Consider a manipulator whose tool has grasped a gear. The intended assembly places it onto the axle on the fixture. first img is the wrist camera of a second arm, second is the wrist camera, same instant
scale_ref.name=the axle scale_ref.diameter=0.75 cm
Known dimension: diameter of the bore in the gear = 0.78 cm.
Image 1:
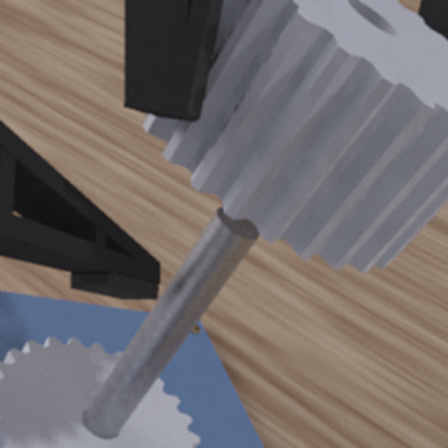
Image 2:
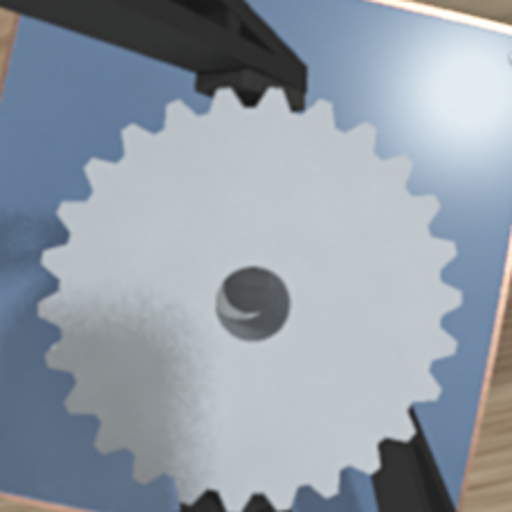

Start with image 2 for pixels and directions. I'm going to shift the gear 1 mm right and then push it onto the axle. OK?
No. Tilt the gear's tail end 2.7° left and 2.0° toward the top of the picture, pivoting on its leading end. Then make that move, and guide it straight on.
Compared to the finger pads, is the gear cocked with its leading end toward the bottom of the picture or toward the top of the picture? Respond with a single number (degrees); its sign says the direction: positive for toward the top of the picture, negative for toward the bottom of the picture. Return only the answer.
3.0
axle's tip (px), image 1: (238, 223)
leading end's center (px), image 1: (272, 159)
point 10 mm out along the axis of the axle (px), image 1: (275, 168)
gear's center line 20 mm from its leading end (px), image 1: (362, 30)
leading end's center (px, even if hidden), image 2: (240, 288)
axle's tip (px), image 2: (250, 286)
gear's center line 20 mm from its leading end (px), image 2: (251, 302)
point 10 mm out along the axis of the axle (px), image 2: (251, 289)
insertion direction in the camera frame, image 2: [-0.11, -0.02, 0.99]
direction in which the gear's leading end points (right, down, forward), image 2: [-0.15, -0.06, 0.99]
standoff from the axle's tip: 10 mm
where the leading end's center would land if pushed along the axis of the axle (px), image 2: (240, 285)
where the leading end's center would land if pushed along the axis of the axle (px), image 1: (233, 216)
